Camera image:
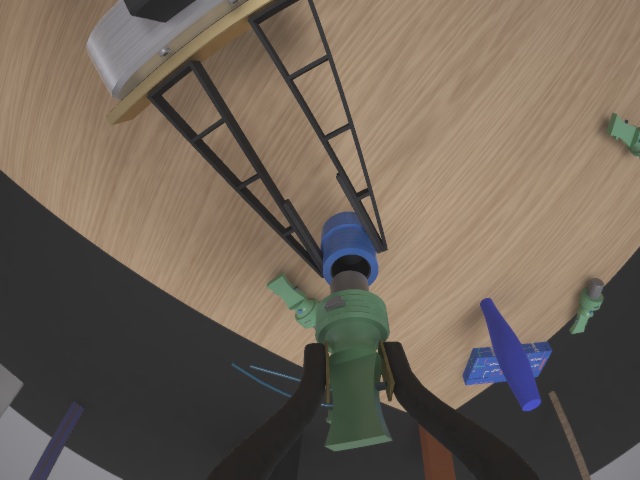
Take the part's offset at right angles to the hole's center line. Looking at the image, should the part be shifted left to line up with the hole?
No

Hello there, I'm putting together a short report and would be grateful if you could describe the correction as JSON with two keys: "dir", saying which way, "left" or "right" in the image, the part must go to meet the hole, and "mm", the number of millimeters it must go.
{"dir": "right", "mm": 1.1}

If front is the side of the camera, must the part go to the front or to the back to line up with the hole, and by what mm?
To the back, 1.5 mm.

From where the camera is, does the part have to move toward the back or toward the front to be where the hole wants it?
back

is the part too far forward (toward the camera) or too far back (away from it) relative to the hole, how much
too far forward, 1.5 mm

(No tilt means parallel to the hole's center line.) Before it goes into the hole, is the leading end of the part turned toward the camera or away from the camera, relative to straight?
toward

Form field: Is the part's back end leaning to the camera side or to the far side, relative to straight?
The back end leans 5.8° to the far side.

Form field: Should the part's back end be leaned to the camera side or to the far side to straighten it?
The back end should be leaned 5.8° to the camera side.
